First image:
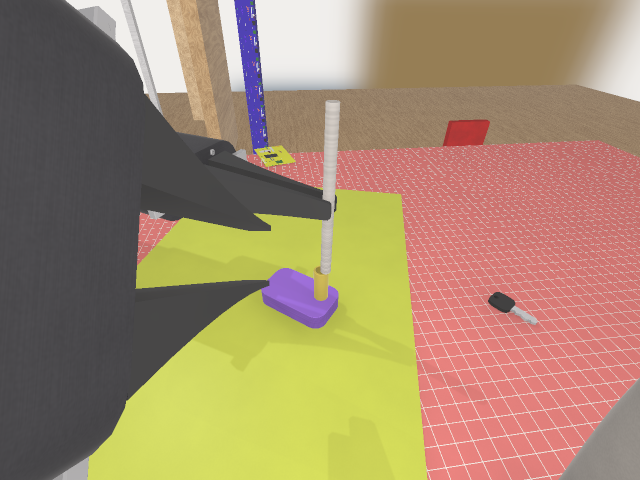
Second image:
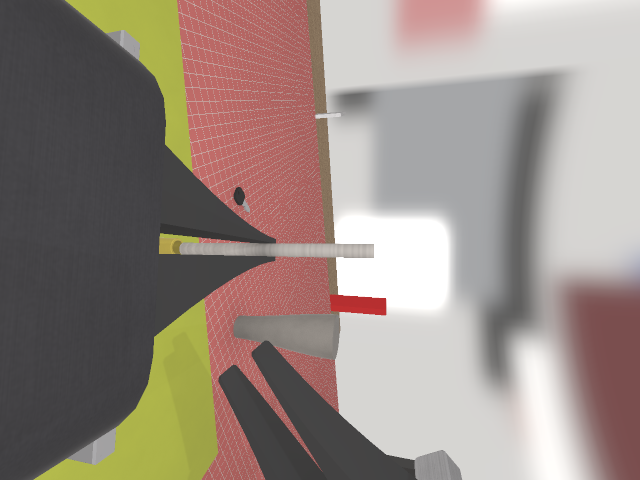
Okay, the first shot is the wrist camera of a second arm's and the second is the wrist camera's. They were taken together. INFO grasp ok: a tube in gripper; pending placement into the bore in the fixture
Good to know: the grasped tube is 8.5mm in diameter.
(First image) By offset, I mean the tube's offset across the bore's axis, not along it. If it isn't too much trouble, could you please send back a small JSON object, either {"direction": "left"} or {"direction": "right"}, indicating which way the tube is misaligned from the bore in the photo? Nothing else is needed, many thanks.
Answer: {"direction": "right"}
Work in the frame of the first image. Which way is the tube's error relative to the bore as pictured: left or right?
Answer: Right
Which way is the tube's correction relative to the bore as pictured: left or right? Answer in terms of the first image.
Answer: Left
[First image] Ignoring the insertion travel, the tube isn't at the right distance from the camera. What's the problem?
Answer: It's too close to the camera.
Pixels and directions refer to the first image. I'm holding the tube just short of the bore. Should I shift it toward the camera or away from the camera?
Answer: I should shift it away from the camera.
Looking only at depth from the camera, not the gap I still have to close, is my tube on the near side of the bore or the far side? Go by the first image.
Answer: It's on the near side.
